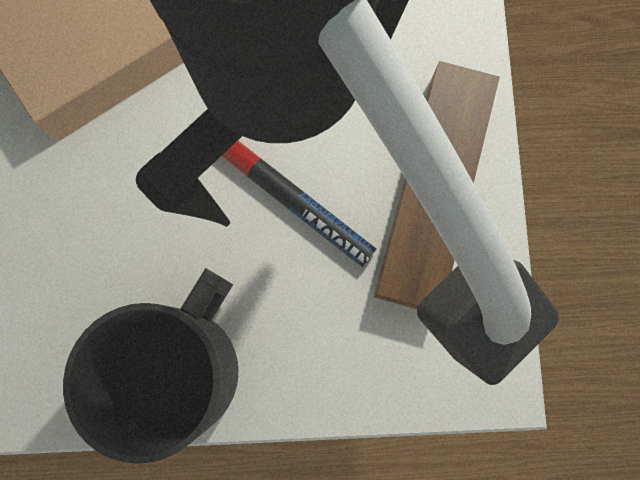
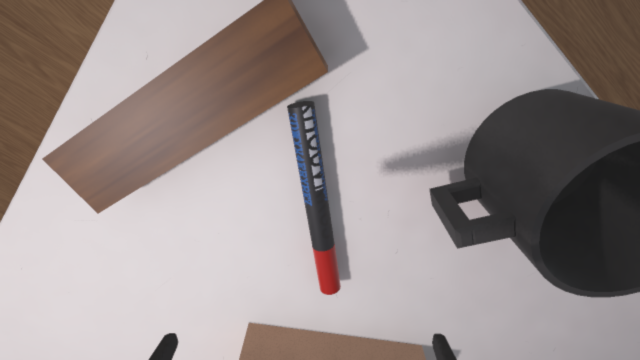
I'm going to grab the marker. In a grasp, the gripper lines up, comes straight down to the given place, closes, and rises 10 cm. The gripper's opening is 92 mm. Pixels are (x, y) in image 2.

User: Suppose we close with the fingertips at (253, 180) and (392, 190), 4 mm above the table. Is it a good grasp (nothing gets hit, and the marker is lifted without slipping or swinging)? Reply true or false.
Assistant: true
